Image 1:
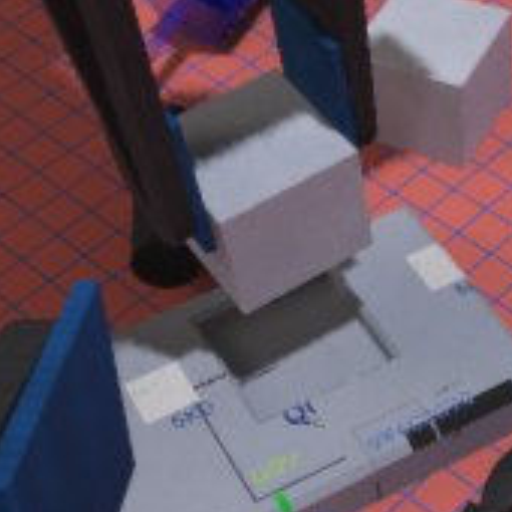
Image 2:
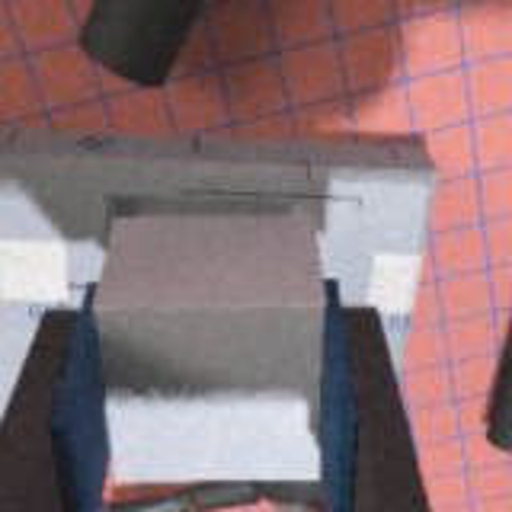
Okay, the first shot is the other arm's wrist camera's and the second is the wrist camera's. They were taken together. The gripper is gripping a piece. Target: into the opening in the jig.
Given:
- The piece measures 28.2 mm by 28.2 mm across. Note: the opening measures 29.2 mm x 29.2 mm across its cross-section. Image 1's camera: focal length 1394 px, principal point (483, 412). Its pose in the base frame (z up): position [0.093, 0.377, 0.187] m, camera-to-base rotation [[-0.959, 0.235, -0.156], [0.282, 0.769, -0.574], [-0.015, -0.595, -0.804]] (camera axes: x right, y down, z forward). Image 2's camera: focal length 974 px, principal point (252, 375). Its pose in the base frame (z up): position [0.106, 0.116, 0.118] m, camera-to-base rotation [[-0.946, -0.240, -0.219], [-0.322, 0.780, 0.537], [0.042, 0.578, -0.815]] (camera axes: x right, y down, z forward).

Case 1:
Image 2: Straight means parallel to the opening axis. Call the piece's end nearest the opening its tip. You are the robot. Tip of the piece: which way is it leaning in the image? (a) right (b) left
a
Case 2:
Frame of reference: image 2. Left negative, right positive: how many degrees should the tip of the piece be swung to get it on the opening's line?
-2°
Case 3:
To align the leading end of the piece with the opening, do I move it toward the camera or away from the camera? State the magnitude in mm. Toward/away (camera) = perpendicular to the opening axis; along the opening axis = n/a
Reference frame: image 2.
away, 8 mm
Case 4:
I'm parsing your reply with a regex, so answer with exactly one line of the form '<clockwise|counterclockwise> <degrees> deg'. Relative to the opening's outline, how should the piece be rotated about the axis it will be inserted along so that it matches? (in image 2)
clockwise 4 deg
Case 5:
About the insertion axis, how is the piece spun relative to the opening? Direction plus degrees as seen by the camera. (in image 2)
CCW 4°
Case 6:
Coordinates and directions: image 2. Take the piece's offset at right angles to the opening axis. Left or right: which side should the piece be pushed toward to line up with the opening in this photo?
left
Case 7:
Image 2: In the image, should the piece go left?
Yes
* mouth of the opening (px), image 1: (294, 336)
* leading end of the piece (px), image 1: (272, 236)
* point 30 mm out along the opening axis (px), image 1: (273, 231)
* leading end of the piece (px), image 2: (217, 300)
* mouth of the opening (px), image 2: (200, 283)
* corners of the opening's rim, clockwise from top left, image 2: (112, 201), (292, 208), (278, 356), (115, 351)
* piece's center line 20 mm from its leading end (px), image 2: (214, 378)
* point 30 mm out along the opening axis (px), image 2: (199, 386)
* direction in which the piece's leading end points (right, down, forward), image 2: [0.00, -0.58, 0.82]
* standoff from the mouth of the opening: 20 mm
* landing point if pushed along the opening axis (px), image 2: (216, 239)
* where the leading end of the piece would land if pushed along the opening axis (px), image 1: (285, 304)
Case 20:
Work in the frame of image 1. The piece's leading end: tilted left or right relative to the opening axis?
right
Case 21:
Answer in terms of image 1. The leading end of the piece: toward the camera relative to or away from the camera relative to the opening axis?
away
